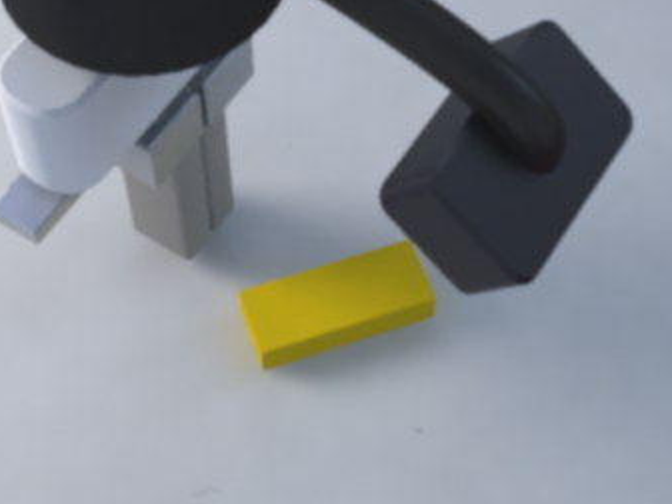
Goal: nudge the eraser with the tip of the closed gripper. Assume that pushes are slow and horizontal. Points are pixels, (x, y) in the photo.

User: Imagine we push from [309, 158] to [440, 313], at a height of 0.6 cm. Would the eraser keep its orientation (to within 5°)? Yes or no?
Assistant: No
